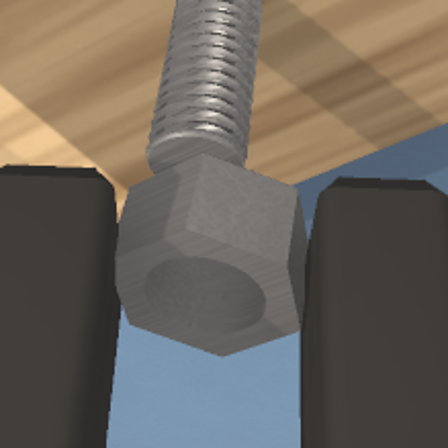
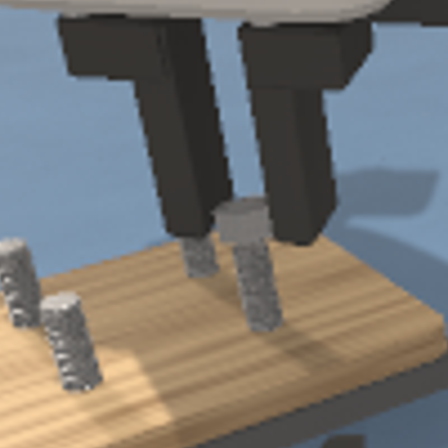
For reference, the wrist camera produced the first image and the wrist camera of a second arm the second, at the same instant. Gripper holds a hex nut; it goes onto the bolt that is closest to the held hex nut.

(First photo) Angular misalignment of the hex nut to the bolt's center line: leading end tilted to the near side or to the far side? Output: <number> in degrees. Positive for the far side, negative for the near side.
6
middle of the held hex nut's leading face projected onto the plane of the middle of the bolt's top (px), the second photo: [258, 249]
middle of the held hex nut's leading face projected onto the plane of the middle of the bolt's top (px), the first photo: [226, 180]
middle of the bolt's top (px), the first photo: [195, 164]
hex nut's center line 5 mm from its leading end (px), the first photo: [209, 274]
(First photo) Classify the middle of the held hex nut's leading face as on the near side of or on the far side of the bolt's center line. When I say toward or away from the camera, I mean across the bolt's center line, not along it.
far side
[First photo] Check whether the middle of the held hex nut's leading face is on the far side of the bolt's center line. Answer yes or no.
yes
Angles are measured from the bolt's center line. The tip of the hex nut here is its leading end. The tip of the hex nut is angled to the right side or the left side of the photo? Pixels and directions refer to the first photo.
It is angled to the right side.
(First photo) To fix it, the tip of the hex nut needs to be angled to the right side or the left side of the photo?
It needs to be angled to the left side.
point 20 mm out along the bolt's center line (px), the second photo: [230, 156]
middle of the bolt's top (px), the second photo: [249, 246]
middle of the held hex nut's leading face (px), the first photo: [221, 217]
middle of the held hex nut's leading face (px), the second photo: [255, 235]
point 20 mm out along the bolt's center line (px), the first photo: [153, 436]
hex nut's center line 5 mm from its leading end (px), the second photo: [249, 212]
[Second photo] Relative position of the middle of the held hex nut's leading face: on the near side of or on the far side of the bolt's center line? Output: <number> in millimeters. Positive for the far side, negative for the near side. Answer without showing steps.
-3
